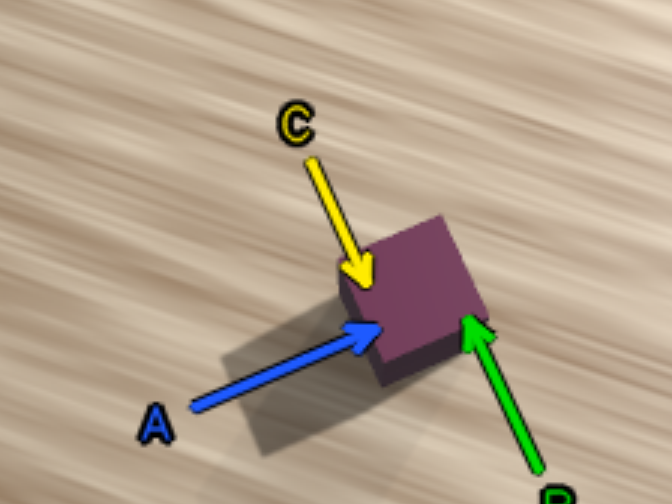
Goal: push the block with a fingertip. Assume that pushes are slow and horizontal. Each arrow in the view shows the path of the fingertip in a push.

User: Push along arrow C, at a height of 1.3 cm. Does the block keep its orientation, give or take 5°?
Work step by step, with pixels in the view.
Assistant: The push goes from (311, 162) to (366, 283).
In the view, it goes mostly down.
The center of mass is at (410, 304). Projected to the push's height, it's at (409, 308).
The push's line passes left of the center of mass.
Pushing down, left of the center of mass, turns it counterclockwise.
Answer: No.
